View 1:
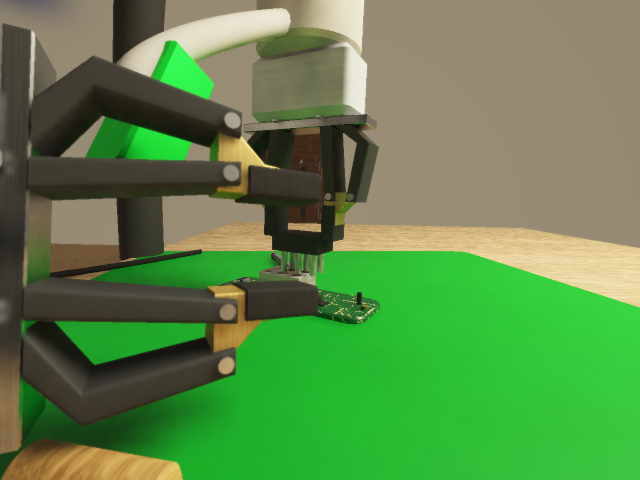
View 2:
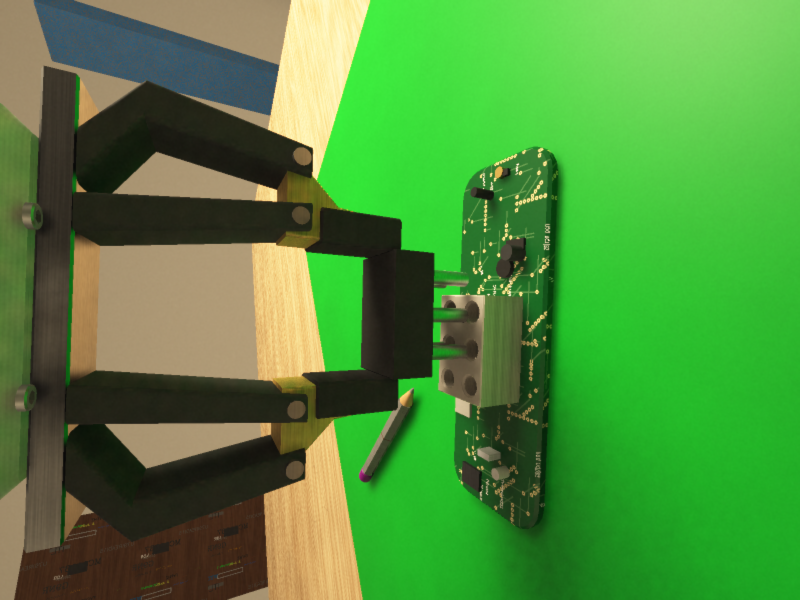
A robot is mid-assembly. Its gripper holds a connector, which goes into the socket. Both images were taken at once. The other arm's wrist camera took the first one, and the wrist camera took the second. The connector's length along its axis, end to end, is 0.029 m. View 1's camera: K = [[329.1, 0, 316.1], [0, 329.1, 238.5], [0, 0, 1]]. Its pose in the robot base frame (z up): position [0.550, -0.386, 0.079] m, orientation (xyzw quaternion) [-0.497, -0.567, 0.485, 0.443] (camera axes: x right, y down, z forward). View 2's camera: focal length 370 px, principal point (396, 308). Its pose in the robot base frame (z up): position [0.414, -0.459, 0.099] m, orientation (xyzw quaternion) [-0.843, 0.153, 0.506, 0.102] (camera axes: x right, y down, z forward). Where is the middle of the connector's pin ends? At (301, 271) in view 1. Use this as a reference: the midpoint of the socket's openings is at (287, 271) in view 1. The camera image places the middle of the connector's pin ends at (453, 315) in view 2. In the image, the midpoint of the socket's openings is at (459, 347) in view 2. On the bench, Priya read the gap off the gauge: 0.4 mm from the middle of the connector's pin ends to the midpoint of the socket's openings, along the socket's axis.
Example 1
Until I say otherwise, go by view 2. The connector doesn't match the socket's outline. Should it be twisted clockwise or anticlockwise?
clockwise

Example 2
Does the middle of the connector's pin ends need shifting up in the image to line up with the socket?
no

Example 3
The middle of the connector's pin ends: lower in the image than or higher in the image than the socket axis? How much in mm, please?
10.9 mm higher

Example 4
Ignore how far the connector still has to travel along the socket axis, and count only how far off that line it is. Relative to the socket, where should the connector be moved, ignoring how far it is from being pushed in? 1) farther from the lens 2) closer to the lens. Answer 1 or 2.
2

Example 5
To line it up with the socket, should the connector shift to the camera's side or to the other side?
the camera's side
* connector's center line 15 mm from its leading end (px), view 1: (302, 251)
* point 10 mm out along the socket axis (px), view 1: (287, 258)
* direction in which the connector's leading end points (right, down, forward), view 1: [-0.04, 0.99, 0.12]
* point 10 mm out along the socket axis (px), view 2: (434, 347)
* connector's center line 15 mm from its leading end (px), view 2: (415, 314)
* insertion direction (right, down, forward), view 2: [0.88, 0.02, 0.47]
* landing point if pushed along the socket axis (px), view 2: (454, 315)
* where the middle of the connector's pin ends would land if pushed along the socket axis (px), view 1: (301, 272)

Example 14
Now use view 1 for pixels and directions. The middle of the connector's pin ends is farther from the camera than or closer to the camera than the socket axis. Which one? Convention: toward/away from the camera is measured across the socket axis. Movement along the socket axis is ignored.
closer

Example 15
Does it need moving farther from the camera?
Yes.
